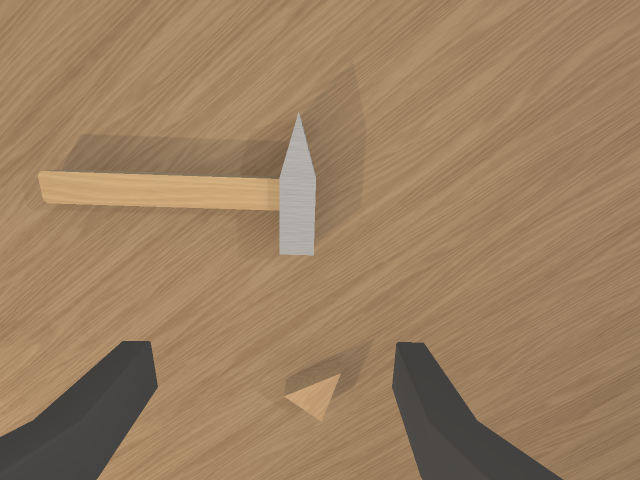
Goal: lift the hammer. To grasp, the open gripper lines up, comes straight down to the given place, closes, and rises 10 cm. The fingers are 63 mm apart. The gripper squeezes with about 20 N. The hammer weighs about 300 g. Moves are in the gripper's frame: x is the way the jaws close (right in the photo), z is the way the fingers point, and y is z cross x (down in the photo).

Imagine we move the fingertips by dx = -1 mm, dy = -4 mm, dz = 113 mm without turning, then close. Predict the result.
The fingers miss it, and close on air.

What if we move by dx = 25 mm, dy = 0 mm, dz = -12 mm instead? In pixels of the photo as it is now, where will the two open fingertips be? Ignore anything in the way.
(239, 399) and (513, 400)

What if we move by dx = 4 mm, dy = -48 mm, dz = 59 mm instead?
(222, 164) and (378, 167)

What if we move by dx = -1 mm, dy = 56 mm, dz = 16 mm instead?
(195, 464) and (367, 464)

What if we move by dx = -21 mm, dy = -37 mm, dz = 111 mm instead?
(204, 179) and (315, 180)

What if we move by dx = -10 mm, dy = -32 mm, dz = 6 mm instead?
(109, 241) and (359, 244)

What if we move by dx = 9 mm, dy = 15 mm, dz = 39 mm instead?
(231, 332) and (389, 333)

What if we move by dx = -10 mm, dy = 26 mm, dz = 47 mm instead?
(193, 342) and (340, 343)
